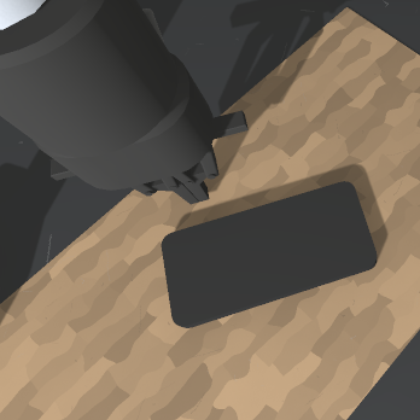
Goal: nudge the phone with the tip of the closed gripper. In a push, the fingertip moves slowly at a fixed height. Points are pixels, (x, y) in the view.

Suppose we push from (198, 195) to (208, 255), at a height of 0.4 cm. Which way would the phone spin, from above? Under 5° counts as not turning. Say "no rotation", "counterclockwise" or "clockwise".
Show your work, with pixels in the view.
In the view, it goes mostly down.
The center of mass is at (269, 251).
The push's line passes left of the center of mass.
Pushing down, left of the center of mass, turns it counterclockwise.
Answer: counterclockwise
